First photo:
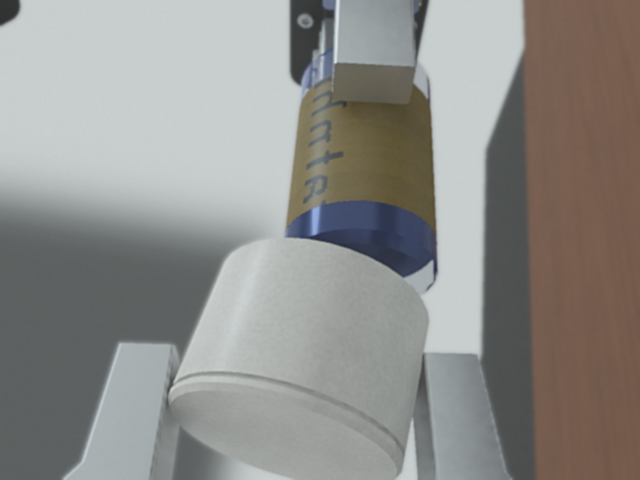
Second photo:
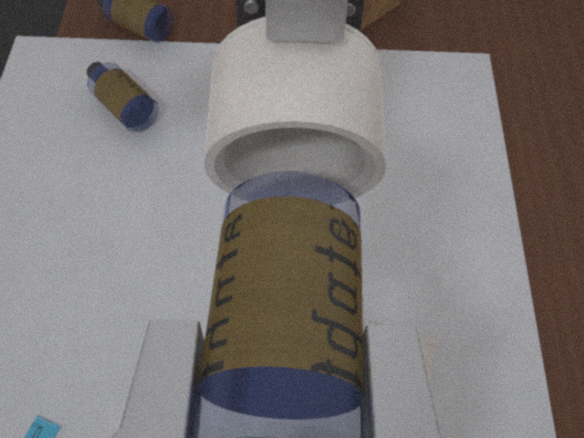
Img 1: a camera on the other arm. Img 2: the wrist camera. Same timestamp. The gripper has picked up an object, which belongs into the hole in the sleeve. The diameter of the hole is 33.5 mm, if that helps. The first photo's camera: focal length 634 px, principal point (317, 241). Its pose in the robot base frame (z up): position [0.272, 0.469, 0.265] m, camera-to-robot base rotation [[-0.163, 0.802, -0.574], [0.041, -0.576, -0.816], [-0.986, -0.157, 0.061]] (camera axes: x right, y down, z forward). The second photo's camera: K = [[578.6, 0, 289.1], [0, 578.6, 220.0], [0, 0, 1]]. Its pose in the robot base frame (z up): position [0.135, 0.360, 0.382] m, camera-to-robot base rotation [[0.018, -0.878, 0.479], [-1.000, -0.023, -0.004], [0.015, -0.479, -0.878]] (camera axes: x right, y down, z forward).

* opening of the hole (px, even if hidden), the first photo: (323, 304)
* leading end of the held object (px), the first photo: (358, 281)
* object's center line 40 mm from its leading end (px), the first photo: (363, 134)
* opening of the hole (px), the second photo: (294, 170)
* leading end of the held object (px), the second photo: (292, 208)
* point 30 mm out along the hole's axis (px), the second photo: (292, 295)
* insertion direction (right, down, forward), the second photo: [0.02, -0.92, 0.39]
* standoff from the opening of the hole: 7.1 mm
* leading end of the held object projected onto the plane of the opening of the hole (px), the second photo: (293, 181)
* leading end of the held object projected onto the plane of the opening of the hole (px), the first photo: (350, 310)
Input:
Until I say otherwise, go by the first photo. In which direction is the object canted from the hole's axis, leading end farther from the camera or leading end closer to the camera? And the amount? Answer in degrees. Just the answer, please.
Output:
farther, 2°
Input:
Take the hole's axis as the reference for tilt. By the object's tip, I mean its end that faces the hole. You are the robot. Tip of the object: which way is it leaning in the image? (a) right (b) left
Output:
a
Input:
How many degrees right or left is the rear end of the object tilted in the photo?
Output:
11° left.
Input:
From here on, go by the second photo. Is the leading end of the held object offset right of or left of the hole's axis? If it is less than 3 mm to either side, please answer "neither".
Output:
neither
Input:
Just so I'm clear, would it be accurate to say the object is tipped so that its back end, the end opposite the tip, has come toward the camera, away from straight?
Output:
Yes
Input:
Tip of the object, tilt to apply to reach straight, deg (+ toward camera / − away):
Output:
11°
